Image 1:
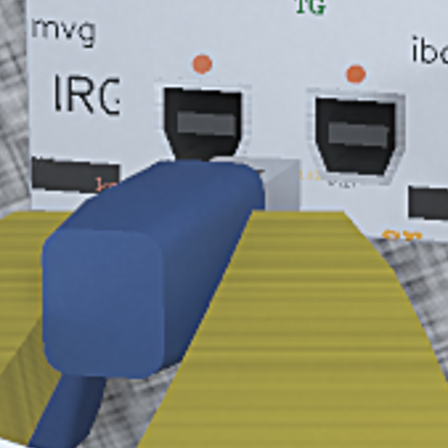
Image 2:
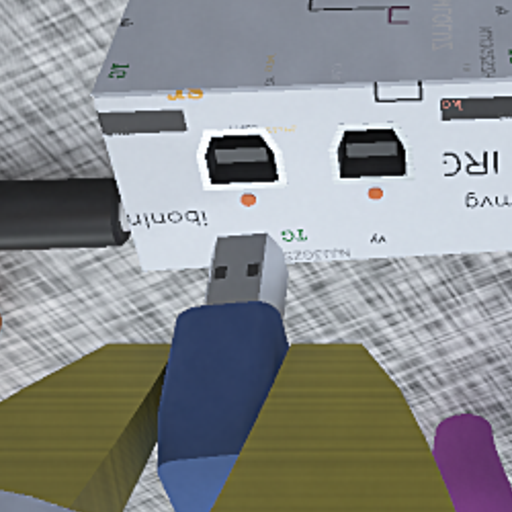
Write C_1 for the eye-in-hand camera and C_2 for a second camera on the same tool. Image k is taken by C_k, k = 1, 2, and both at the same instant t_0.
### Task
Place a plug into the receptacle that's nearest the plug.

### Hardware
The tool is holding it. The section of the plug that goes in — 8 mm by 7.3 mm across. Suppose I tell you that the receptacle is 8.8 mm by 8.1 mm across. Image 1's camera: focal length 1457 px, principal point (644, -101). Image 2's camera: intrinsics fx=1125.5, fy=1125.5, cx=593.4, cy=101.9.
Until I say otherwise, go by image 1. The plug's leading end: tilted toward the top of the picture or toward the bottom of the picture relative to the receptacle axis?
Down
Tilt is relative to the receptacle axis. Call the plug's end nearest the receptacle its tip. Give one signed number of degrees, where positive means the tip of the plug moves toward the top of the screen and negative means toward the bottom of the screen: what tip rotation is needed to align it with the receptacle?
4
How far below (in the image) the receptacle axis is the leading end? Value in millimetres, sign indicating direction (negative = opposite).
0.2
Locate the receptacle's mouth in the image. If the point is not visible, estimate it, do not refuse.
(355, 137)
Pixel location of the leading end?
(260, 195)
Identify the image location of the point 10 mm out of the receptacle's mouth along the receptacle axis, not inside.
(324, 167)
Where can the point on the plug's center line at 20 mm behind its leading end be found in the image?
(164, 261)
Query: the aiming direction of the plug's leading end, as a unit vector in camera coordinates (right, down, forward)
[0.12, -0.06, 0.99]
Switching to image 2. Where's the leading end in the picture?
(248, 254)
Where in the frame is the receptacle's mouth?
(240, 159)
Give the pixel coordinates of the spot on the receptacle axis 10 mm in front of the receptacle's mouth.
(229, 211)
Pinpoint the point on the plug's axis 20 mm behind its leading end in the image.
(228, 400)
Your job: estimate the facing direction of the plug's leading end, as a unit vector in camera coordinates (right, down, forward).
[-0.12, -0.65, 0.75]
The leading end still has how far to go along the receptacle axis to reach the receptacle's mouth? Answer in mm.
18.1 mm
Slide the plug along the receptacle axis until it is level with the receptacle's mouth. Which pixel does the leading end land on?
(266, 156)
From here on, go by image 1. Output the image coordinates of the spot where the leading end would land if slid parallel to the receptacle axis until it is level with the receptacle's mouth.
(325, 137)
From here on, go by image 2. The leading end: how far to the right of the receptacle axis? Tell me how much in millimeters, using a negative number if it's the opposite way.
3.1
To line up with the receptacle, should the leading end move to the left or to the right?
Left
